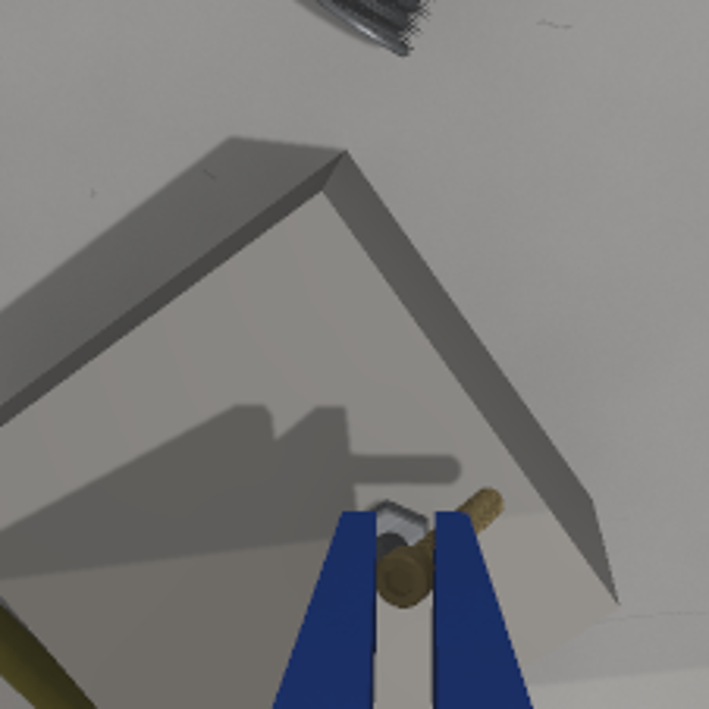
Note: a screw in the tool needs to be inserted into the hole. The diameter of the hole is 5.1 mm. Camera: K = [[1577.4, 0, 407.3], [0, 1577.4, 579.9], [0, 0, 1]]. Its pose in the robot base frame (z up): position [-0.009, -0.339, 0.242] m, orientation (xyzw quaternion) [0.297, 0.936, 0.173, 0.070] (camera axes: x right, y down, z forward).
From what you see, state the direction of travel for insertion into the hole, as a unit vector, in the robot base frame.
[0.00, 0.00, -1.00]
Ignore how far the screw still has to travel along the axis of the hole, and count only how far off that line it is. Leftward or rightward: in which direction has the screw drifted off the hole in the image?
Rightward
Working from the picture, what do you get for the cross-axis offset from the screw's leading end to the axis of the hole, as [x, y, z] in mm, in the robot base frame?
[16.2, 1.0, 0.0]
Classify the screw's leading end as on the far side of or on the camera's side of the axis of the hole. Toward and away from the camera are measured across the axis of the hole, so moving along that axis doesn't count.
Camera's side
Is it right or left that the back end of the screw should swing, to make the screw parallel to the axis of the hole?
Right
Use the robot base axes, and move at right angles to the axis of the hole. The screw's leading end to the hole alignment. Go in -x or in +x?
+x
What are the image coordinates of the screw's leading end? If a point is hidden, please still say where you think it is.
x=489, y=502
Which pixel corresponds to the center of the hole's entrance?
x=389, y=550
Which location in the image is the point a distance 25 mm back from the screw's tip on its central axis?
x=414, y=568
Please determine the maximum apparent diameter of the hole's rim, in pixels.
39 px
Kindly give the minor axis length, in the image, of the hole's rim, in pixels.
37 px
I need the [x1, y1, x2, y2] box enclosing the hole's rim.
[370, 532, 409, 569]
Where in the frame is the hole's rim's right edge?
x=409, y=551
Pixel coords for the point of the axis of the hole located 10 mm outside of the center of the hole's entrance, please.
x=386, y=578
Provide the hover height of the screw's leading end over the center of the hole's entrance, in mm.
10 mm
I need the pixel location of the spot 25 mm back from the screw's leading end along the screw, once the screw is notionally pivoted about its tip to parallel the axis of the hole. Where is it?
x=493, y=576
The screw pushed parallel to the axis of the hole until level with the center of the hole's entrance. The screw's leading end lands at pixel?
x=487, y=476
